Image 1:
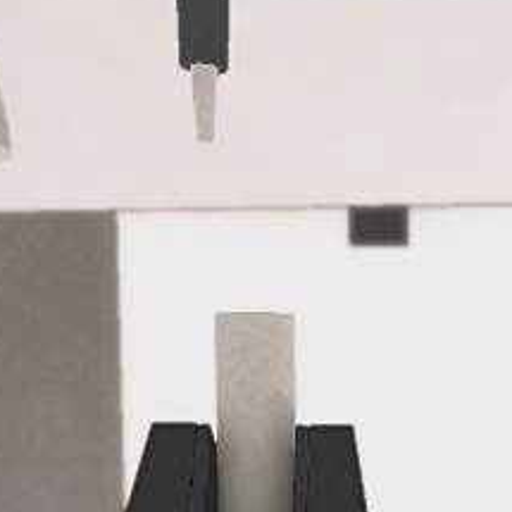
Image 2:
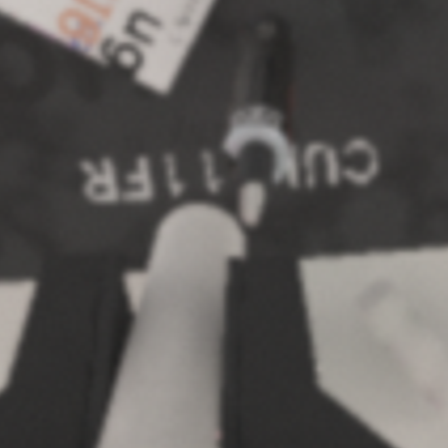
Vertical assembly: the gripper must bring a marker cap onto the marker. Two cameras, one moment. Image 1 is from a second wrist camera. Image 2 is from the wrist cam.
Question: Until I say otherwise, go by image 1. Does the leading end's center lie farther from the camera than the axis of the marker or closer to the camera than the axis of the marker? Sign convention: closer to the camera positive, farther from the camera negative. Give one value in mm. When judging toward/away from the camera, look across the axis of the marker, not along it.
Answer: -5.4
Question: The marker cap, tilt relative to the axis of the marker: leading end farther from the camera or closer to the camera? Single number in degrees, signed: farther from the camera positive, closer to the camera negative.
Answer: 0
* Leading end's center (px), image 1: x=254, y=313
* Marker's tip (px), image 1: x=205, y=142
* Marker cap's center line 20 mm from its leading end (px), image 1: x=257, y=471
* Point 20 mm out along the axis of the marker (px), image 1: x=207, y=317
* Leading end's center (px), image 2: x=201, y=242
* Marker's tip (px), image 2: x=250, y=218
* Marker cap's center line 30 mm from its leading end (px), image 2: x=172, y=383
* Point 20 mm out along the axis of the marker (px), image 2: x=242, y=290
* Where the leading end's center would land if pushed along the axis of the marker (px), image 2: x=213, y=176
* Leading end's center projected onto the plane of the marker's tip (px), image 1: x=253, y=155
